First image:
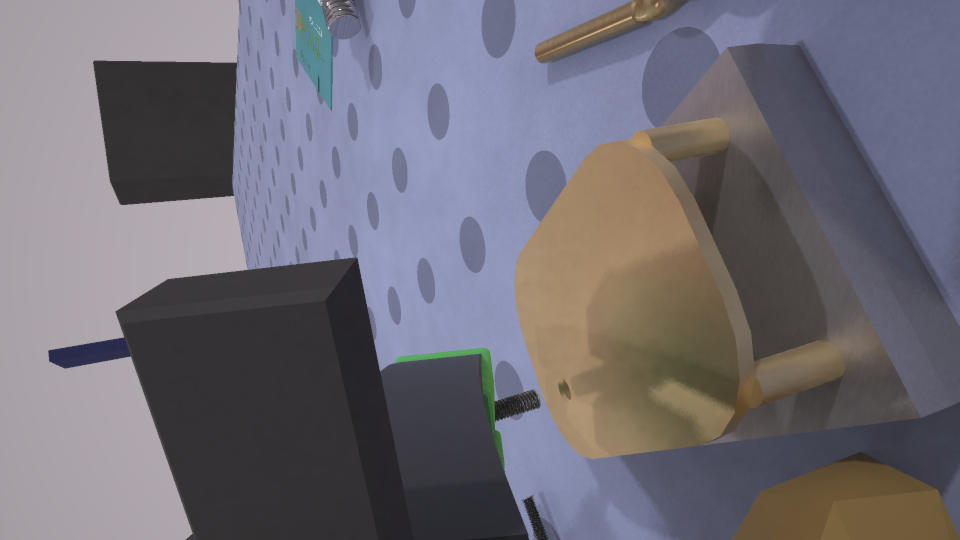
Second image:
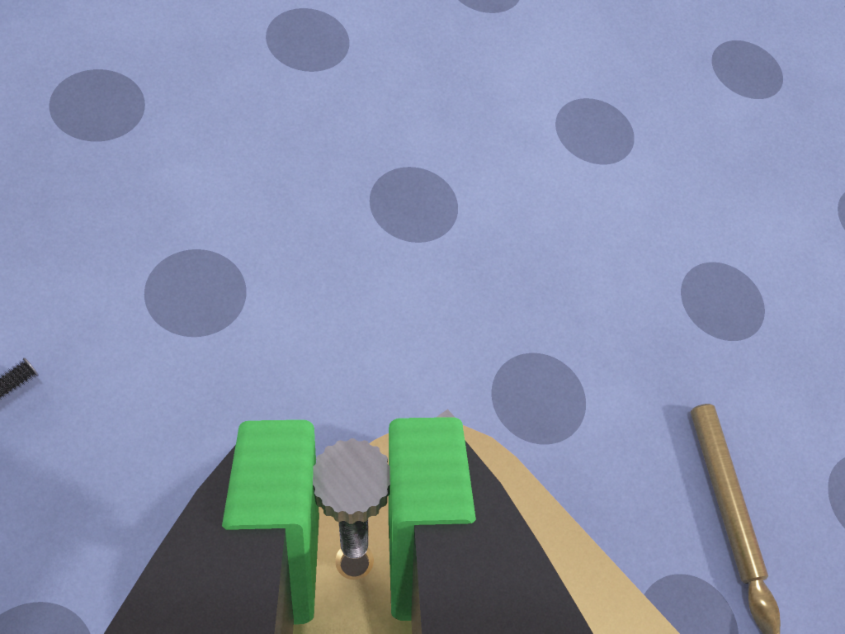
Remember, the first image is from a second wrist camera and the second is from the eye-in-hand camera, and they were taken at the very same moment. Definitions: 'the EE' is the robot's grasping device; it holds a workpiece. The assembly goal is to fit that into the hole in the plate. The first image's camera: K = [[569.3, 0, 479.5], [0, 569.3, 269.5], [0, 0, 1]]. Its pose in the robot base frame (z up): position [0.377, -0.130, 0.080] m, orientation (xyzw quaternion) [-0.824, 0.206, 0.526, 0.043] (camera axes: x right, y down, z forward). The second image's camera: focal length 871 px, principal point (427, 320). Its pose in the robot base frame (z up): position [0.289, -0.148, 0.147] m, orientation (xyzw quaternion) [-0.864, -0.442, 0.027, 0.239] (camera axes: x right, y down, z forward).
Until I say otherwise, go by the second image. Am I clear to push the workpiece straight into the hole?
Yes. It's lined up and straight, so guide it straight in.

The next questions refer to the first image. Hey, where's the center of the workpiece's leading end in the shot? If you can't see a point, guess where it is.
(536, 398)

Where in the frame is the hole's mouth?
(564, 390)

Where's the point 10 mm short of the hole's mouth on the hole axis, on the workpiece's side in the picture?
(519, 404)

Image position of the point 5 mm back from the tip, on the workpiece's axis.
(513, 405)

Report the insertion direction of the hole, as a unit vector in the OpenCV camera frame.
[0.94, -0.21, 0.28]

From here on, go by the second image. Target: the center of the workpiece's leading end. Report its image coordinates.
(354, 545)

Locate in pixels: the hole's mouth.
(354, 560)

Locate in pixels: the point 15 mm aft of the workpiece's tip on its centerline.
(352, 504)

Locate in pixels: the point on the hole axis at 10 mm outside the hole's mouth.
(353, 535)

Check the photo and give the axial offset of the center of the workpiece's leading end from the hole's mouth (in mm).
6.1 mm

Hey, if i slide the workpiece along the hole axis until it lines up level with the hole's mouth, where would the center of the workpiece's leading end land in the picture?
(355, 560)

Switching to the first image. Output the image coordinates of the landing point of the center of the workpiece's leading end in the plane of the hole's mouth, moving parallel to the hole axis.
(564, 390)

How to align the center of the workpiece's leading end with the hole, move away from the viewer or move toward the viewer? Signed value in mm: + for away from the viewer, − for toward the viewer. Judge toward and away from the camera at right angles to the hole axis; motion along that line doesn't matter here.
0.0

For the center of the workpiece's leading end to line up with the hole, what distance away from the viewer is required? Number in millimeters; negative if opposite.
0.0
